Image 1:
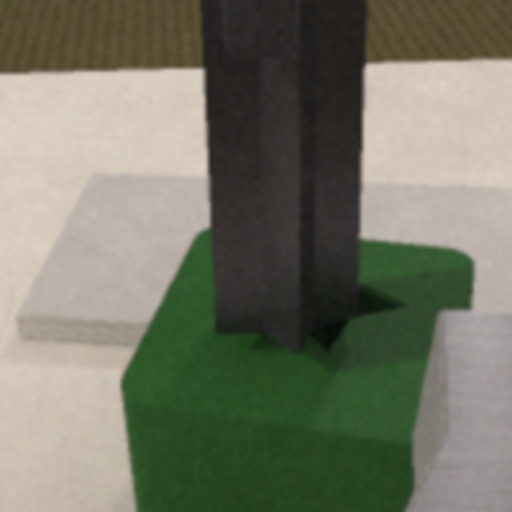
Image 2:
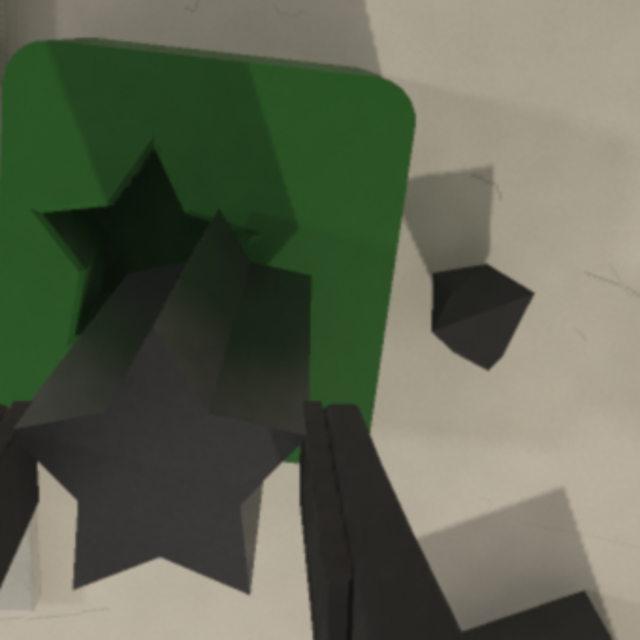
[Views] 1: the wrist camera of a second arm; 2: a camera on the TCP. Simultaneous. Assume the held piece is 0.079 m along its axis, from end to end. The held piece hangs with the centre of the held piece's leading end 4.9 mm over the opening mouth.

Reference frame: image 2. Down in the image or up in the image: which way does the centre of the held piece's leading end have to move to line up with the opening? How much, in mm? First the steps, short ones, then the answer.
Tip at (219, 303), opening at (144, 258)
Gap along the axis ≈ 4.9 mm
Pushed straight in, it lands at (220, 296)
Its miss has a component of 37.4 px down in the image
Scale that way ≈ 5.5 px/mm
Offset = 37.4 / 5.5 = 6.8 mm
=> 6.8 mm up

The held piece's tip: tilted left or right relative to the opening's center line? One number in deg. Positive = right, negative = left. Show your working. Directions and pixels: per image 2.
Tip at (219, 303)
50 mm back along its center line: (188, 392)
If it were straight, that would be at (204, 394)
The difference has a component of 16.7 px left
At about 7.62 px/mm, that's 16.7 / 7.62 = 2.2 mm
Its back end leans asin(2.2 / 50) = 3° that way, so its tip points right
=> 3

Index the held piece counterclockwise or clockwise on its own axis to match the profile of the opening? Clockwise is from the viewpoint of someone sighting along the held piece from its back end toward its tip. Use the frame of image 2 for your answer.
Clockwise

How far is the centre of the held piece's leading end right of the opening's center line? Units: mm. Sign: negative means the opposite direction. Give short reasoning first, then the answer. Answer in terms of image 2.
Tip at (219, 303), opening at (144, 258)
Gap along the axis ≈ 4.9 mm
Pushed straight in, it lands at (220, 296)
Its miss has a component of 75.9 px right
Scale that way ≈ 5.62 px/mm
Offset = 75.9 / 5.62 = 13.5 mm
=> 13.5

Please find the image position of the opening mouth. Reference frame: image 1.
(317, 295)

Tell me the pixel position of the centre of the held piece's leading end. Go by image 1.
(282, 311)

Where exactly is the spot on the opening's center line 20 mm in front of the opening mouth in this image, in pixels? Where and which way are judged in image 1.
(317, 223)

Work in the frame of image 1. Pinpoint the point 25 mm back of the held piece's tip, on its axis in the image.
(281, 213)

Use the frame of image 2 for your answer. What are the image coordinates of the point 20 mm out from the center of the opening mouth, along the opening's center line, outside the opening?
(131, 284)

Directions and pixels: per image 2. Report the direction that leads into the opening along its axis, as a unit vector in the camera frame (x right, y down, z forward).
[0.01, -0.29, 0.96]

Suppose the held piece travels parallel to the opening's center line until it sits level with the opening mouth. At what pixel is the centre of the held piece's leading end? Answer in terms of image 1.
(282, 329)
